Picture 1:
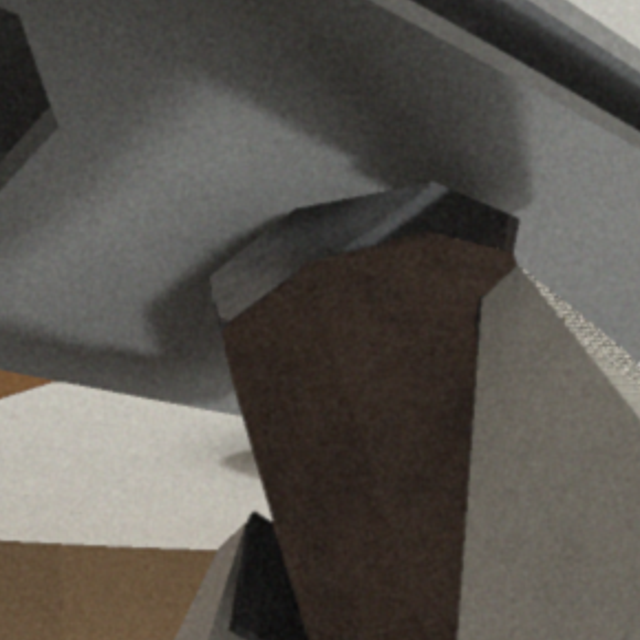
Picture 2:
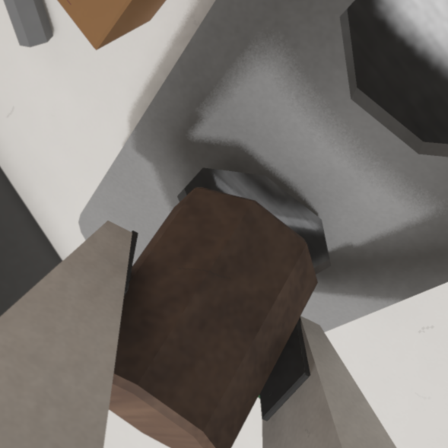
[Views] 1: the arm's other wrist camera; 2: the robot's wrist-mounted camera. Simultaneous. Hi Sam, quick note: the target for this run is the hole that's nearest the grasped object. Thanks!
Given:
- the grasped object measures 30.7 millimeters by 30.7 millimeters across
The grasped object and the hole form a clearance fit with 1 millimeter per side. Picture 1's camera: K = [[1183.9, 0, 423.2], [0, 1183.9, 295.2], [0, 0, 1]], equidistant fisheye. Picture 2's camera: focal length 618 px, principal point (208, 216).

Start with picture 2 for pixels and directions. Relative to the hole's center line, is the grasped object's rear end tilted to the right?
no

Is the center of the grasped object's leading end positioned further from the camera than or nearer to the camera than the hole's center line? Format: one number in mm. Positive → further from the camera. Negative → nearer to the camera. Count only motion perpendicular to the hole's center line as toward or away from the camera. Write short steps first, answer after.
Picture 2: leading end at (246, 239), hole at (251, 230)
Picture 1: leading end at (364, 307), hole at (366, 280)
Let g be the gap along the axis, d the offset away from picture 2's camera, and s the offset to the right in picture 2
s ≈ 0.0 mm
In picture 2 it looks 2.2 mm out along the axis: 0.82 g + 0.57 d = 2.2
In picture 1 it looks -0.9 mm across the axis (right is positive): 0.79 d + 0.62 s = -0.9
Solving: g = 3.5 mm, d = -1.1 mm
So: -1.1

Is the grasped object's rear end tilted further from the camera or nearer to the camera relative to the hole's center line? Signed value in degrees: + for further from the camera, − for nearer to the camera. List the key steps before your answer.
If it were straight, the grasped object would be seen about 56° from end-on
It's seen about 63° from end-on
Its rear end leans 63 - 56 = 7° further from the camera, so its leading end points nearer to the camera
So: 7
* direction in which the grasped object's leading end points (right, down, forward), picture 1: [-0.31, -0.87, 0.38]
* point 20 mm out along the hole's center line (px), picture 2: (209, 305)
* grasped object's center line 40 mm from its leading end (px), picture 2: (139, 413)
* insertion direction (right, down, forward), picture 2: [0.45, -0.70, 0.56]
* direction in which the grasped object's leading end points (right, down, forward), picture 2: [0.49, -0.74, 0.45]
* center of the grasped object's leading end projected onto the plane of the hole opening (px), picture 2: (253, 227)
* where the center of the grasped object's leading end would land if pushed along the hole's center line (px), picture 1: (357, 279)
